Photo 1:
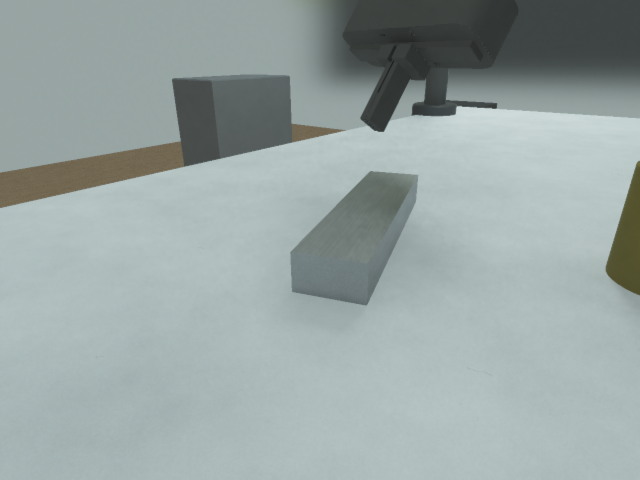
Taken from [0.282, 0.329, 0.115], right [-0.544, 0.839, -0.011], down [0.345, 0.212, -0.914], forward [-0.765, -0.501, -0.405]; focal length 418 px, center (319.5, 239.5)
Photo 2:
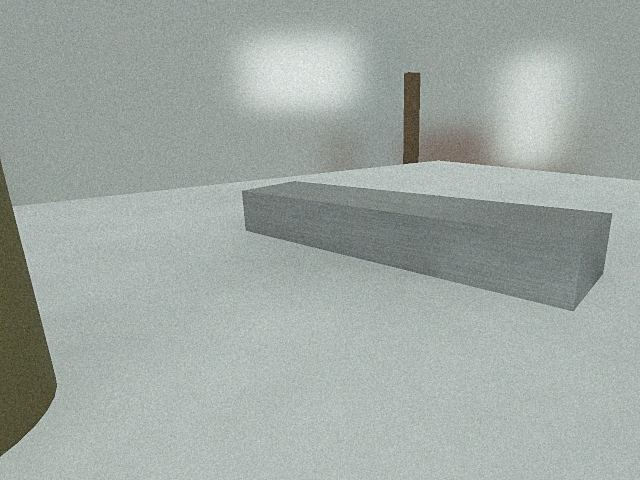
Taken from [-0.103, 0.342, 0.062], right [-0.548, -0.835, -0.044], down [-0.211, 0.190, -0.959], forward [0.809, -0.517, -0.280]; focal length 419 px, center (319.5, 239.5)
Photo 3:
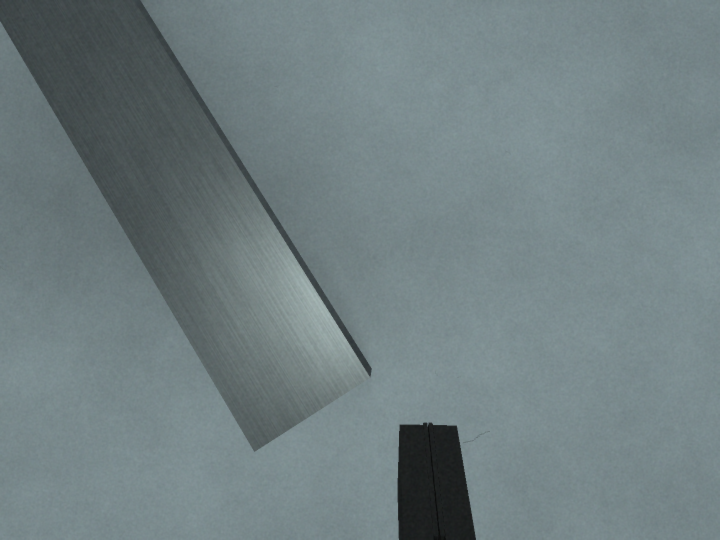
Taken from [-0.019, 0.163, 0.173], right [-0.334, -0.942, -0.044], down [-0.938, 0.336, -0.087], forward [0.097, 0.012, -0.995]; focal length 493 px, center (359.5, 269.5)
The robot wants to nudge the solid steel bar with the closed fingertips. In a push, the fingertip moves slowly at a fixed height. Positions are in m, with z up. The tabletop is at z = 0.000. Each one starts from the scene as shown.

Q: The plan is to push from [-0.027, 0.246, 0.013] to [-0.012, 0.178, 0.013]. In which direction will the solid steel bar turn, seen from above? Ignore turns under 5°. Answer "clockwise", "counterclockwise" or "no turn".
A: counterclockwise

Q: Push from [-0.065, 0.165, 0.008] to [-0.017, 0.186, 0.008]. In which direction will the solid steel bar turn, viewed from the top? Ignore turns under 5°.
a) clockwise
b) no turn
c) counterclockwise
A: b

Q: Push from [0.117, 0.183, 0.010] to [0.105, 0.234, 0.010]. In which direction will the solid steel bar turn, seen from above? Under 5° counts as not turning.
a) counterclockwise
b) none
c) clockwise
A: a

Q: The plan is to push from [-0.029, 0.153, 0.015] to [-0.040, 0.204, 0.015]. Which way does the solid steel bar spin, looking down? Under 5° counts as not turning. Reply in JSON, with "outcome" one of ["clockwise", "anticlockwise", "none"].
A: {"outcome": "clockwise"}

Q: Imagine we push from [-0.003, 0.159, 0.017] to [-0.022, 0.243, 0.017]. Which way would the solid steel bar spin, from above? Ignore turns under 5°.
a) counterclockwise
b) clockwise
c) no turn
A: b

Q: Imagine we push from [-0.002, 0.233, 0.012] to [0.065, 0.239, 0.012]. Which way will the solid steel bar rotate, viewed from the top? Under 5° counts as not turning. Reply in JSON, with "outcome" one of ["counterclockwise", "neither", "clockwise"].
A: {"outcome": "neither"}

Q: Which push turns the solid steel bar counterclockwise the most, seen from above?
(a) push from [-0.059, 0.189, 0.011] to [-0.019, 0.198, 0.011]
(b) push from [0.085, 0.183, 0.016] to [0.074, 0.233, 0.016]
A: (b)

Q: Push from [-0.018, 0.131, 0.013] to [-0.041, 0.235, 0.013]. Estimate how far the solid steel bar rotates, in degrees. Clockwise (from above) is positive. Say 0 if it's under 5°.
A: 33

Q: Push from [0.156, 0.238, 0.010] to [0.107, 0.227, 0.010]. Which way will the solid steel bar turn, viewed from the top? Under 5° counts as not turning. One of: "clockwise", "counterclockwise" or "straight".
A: straight
